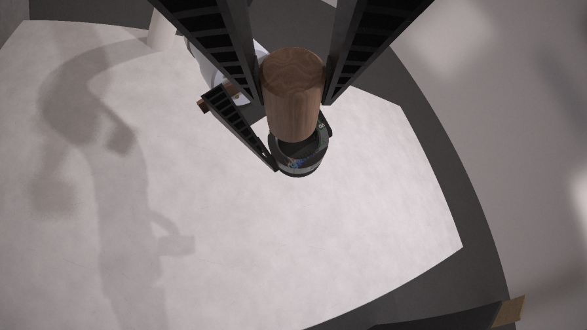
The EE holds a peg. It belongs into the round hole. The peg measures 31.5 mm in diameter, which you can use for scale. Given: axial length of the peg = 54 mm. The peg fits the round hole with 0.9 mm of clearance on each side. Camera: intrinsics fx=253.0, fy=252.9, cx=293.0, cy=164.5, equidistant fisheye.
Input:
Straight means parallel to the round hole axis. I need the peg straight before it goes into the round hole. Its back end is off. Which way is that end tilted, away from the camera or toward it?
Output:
Away from the camera.
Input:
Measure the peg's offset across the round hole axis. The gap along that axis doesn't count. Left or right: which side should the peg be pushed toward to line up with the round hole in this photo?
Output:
right
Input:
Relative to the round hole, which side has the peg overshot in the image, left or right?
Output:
Left
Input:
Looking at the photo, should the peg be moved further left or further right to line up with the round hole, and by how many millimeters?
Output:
Further right, 4.7 mm
